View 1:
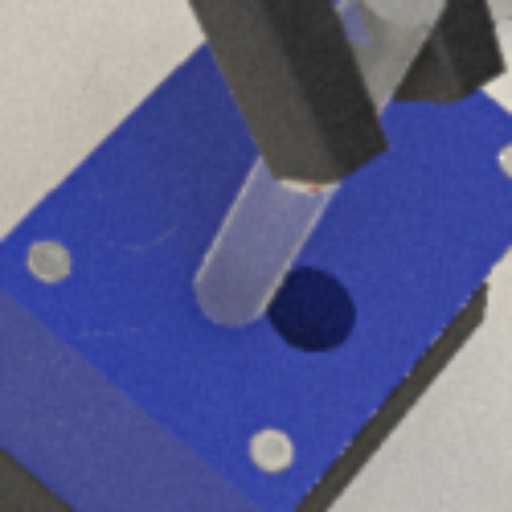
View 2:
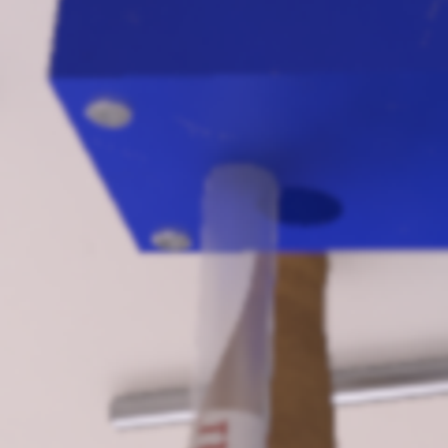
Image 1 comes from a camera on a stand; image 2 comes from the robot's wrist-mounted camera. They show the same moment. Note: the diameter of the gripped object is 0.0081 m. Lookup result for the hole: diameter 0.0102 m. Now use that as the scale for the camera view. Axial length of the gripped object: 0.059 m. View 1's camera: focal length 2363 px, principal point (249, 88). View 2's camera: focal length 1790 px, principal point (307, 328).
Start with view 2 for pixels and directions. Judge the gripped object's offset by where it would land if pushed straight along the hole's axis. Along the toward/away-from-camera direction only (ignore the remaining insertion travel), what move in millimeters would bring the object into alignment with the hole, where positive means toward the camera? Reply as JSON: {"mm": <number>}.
{"mm": -6.4}

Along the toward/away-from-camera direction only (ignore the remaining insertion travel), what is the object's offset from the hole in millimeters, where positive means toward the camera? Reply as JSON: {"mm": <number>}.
{"mm": 6.4}

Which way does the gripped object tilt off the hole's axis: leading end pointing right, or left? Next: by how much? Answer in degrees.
2 deg left

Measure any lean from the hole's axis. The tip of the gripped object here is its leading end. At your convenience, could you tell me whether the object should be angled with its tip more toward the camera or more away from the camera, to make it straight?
Toward

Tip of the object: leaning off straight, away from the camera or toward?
Away

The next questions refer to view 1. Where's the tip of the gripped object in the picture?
(228, 295)

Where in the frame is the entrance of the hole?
(311, 309)

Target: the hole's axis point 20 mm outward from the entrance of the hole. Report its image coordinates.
(366, 228)

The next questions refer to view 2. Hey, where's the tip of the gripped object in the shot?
(241, 179)

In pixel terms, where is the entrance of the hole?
(299, 207)

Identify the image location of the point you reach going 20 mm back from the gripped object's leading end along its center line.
(233, 342)

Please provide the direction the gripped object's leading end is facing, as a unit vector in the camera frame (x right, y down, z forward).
[0.03, -0.91, 0.41]

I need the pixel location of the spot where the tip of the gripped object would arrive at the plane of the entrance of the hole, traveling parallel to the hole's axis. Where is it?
(241, 177)

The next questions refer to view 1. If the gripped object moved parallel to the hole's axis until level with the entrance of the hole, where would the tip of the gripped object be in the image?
(227, 296)
